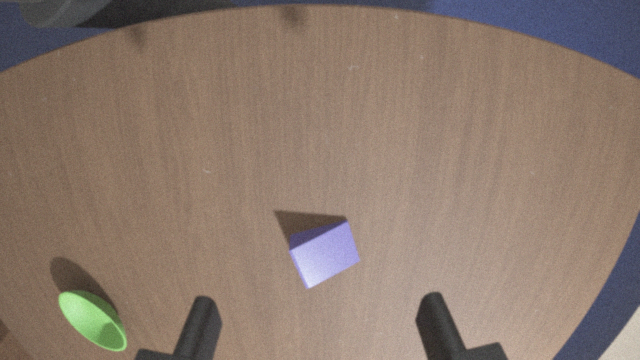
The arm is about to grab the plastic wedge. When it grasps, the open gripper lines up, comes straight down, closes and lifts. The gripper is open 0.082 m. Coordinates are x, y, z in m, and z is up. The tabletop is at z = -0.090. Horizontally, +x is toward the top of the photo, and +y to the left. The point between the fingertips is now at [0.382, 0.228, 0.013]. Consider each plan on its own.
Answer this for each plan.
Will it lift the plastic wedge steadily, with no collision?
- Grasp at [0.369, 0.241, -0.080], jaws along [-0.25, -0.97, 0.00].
No
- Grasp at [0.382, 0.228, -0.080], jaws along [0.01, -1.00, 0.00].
No
